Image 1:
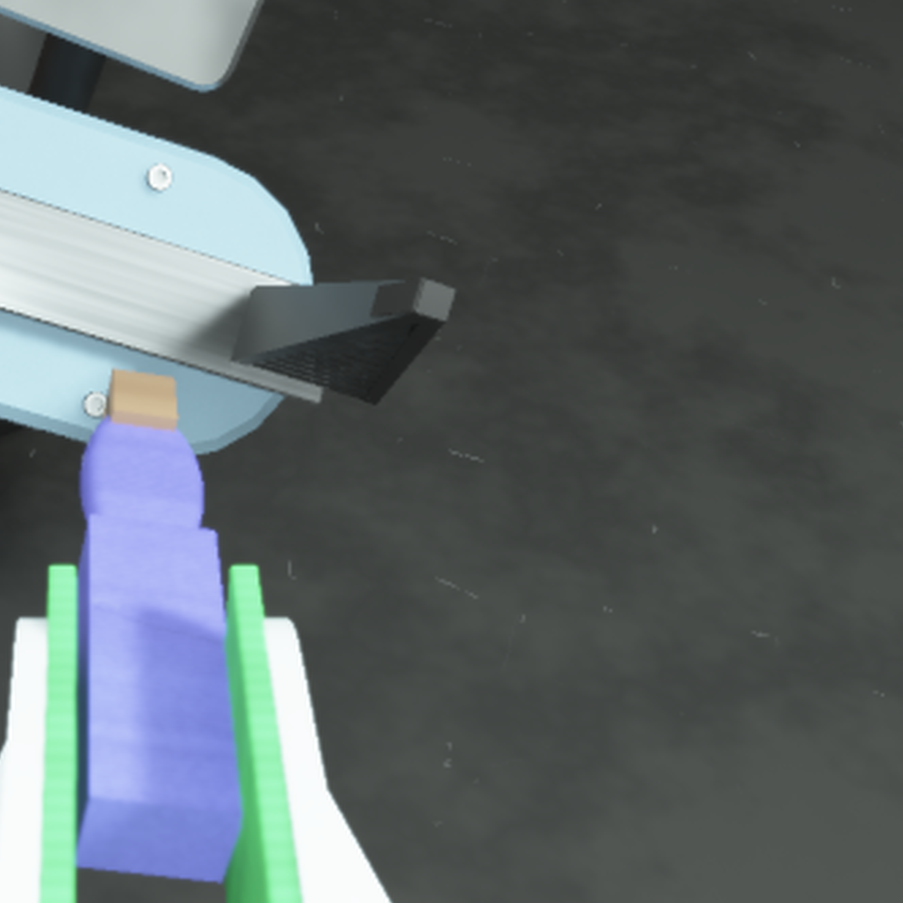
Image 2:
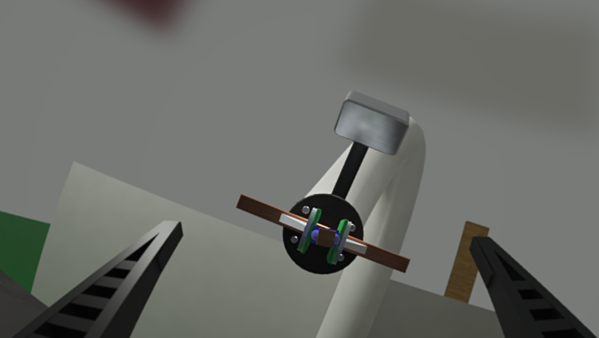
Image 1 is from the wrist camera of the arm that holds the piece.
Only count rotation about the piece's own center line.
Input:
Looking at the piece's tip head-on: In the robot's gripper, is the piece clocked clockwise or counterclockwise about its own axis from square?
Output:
Counterclockwise
